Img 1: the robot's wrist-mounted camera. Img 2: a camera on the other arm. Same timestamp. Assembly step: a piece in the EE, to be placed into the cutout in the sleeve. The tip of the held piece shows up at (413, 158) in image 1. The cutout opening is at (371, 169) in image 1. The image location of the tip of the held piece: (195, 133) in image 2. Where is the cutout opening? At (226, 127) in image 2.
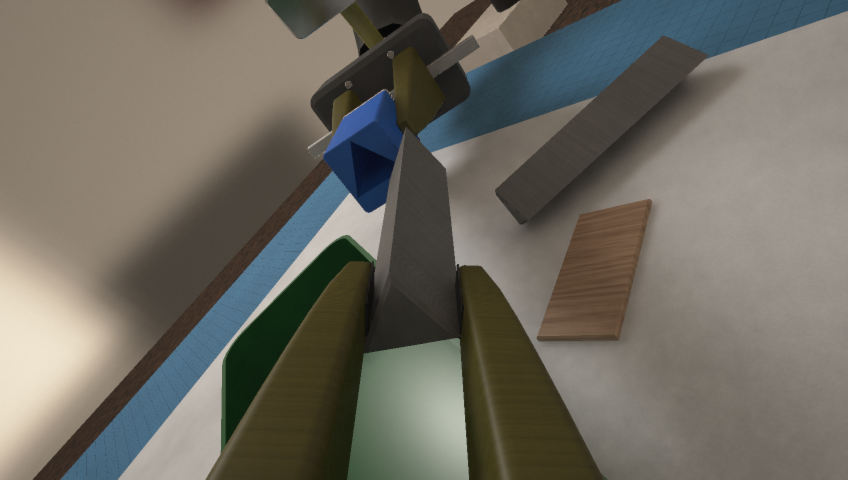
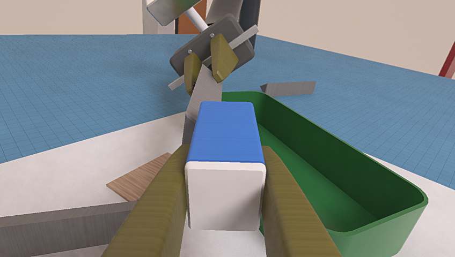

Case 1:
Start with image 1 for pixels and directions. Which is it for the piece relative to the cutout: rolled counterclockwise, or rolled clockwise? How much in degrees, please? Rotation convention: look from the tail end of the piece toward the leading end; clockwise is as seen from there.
clockwise, 21 degrees
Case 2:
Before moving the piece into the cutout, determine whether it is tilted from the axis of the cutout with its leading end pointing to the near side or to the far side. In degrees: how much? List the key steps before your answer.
Leading end at (413, 158)
50 mm back along its center line: (411, 208)
If it were straight, that would be at (411, 208)
The difference has a component of 0.0 px to the near side
At about 2.63 px/mm, that's 0.0 / 2.63 = 0.0 mm
Its tail end leans asin(0.0 / 50) = 0° that way
=> 0 degrees
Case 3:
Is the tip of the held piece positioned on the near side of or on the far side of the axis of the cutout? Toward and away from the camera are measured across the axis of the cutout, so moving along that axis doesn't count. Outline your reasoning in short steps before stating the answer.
Image 1: leading end at (413, 158), cutout at (371, 169)
Image 2: leading end at (195, 133), cutout at (226, 127)
Let g be the gap along the axis, d the offset away from image 1's camera, and s the offset to the right in image 1
s ≈ 17.4 mm
In image 1 it looks -9.5 mm out along the axis: 0.38 g + 0.92 d - 0.1 s = -9.5
In image 2 it looks -4.1 mm out along the axis: 0.48 g - 0.64 d - 0.61 s = -4.1
Solving: g = 1.5 mm, d = -9.1 mm
=> near side
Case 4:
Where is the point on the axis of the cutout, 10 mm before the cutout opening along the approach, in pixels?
(369, 178)
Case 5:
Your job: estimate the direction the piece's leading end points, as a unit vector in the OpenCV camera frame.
[0.01, -0.49, 0.87]
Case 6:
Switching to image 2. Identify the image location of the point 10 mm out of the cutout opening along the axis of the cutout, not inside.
(226, 120)
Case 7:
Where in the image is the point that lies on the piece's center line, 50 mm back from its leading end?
(202, 101)
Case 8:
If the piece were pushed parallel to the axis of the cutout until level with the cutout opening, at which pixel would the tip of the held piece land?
(194, 135)
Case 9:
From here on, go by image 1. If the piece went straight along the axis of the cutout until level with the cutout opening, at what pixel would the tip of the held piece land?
(413, 156)
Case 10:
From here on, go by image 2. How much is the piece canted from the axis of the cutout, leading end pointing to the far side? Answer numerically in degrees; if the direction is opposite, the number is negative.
0
